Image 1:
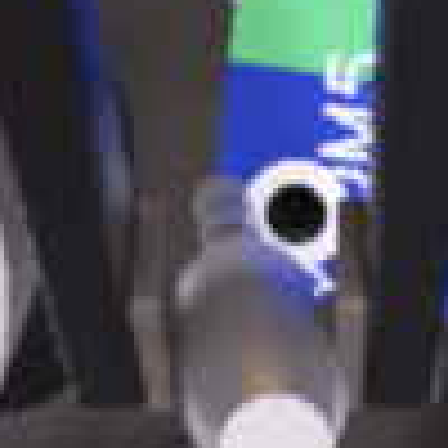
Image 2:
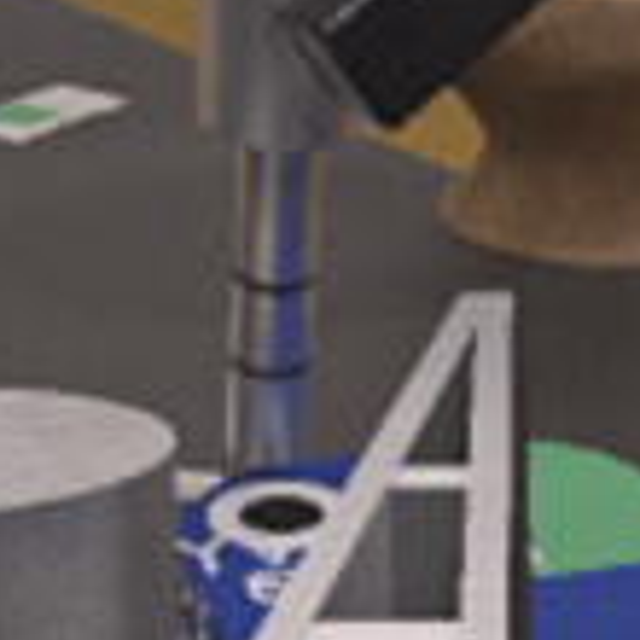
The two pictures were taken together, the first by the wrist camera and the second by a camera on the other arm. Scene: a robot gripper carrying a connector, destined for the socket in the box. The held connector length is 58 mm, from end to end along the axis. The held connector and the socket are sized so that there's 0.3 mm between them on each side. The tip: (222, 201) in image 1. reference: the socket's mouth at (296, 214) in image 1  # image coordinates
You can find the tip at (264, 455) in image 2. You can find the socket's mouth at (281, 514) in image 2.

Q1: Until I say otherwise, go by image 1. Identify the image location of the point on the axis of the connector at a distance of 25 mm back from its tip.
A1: (241, 288)

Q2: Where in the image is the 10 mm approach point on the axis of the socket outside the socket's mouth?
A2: (295, 247)

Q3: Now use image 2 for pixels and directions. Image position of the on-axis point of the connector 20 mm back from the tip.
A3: (276, 235)

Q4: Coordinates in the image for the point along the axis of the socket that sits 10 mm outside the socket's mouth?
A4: (281, 399)

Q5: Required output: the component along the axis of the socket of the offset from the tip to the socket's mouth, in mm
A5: 1.3

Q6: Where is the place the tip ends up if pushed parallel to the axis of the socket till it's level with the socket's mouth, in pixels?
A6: (264, 470)

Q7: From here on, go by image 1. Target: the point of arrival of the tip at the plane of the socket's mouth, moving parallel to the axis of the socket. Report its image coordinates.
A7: (222, 197)

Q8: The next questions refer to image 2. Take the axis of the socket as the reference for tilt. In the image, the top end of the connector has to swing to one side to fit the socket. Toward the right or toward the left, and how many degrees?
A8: Toward the left, 3°

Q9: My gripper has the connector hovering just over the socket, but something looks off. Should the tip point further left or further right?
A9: Further right.

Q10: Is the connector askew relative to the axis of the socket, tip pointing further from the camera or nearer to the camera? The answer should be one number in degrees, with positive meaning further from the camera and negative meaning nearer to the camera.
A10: 6

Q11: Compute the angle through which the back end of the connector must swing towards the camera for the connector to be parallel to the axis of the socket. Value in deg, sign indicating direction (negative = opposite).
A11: -6

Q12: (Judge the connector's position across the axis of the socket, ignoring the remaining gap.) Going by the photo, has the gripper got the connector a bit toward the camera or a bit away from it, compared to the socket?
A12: A bit away from the camera, 7.9 mm.

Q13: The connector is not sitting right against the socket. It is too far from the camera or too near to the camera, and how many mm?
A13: Too far from the camera, by 7.9 mm.
